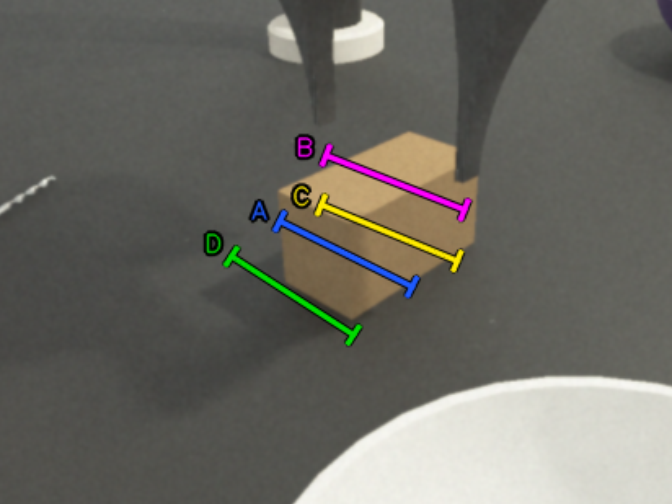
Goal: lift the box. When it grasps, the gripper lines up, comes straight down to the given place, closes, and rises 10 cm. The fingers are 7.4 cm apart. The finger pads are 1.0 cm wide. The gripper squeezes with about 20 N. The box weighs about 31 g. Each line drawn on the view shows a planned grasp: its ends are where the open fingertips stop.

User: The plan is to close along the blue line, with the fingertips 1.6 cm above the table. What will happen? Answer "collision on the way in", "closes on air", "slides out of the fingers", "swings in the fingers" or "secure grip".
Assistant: secure grip
